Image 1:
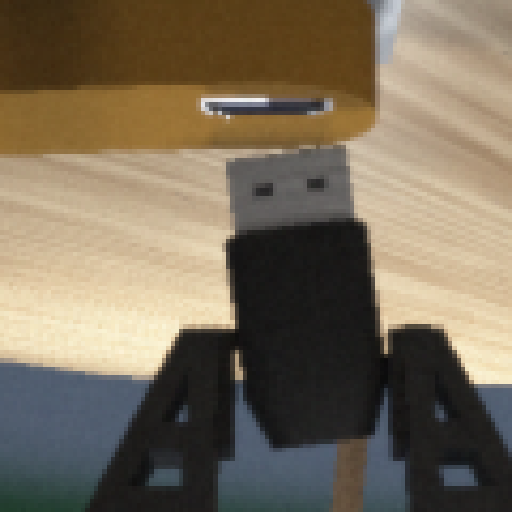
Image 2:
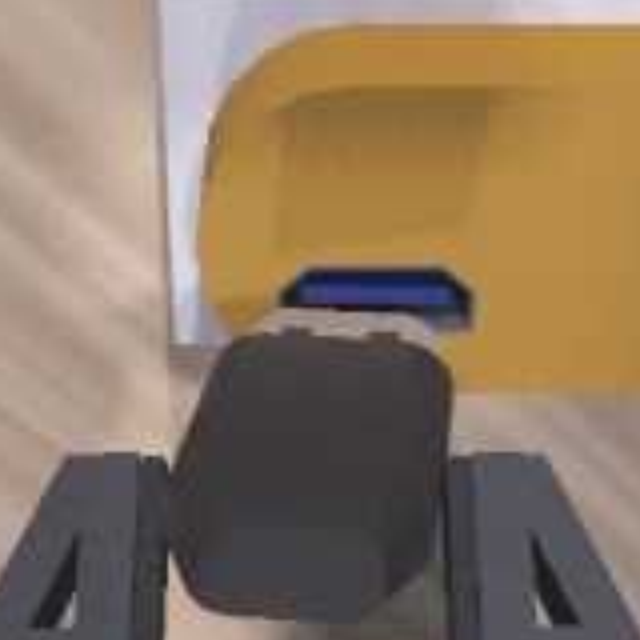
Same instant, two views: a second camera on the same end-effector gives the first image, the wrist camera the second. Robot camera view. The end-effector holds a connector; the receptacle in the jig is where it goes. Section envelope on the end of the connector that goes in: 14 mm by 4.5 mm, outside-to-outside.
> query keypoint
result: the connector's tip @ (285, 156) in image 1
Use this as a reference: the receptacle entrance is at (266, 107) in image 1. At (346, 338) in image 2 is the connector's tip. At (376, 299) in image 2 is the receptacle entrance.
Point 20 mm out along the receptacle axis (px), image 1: (264, 272)
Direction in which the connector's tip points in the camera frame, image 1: [-0.13, -0.99, 0.00]
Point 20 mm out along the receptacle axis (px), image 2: (386, 433)
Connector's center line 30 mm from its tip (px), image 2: (292, 541)
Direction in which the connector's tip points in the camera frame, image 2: [0.10, -0.50, 0.86]
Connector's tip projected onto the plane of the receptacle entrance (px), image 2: (345, 301)
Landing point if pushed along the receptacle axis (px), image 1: (286, 107)

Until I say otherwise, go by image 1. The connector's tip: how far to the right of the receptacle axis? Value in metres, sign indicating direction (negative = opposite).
0.0023

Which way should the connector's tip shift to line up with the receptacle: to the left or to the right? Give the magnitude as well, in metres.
Left, 0.0023 m

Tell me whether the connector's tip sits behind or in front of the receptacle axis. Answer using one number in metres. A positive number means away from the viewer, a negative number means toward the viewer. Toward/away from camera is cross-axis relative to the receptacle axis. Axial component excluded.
-0.0002

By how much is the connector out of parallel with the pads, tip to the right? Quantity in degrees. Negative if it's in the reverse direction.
-7

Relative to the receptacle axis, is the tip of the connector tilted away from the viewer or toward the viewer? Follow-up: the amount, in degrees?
Toward, 3 degrees

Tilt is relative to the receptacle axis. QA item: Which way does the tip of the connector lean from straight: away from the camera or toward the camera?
The tip leans 3° toward the camera.

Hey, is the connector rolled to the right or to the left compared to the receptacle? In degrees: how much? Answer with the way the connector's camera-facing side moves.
0 degrees

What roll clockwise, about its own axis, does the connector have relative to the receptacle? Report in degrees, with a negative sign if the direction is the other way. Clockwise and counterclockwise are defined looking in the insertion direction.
0
